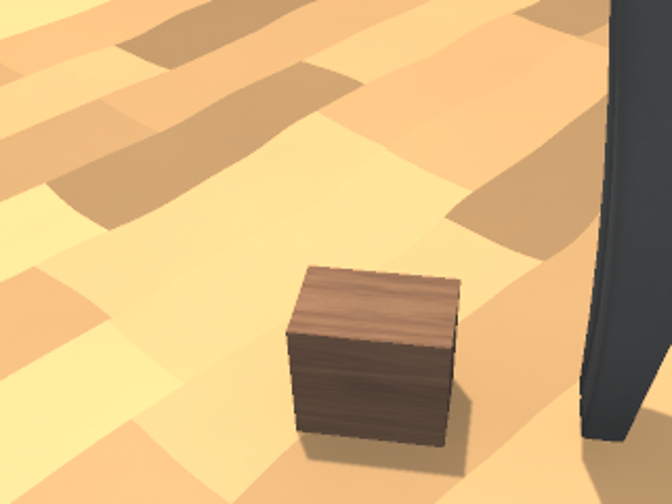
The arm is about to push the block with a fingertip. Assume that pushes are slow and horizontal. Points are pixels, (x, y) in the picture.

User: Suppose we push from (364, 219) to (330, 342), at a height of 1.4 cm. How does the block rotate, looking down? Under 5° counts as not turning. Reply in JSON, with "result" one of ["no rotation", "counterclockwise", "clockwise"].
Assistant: {"result": "counterclockwise"}
